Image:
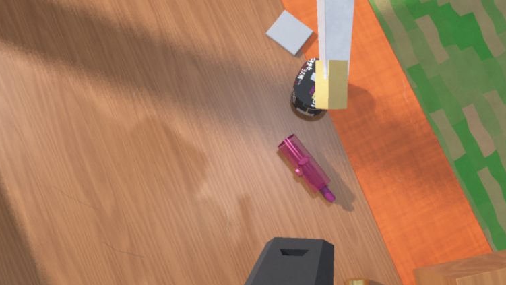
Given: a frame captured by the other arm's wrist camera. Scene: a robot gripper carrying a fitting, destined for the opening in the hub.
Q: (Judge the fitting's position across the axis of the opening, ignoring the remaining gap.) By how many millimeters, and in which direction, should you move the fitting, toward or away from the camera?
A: 4 mm away from the camera
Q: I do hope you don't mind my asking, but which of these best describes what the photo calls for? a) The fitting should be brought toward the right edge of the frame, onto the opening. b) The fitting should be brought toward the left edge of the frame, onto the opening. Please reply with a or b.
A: b
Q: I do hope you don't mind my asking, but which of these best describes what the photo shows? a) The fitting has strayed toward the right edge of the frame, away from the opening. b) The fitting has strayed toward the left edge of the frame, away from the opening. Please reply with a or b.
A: a
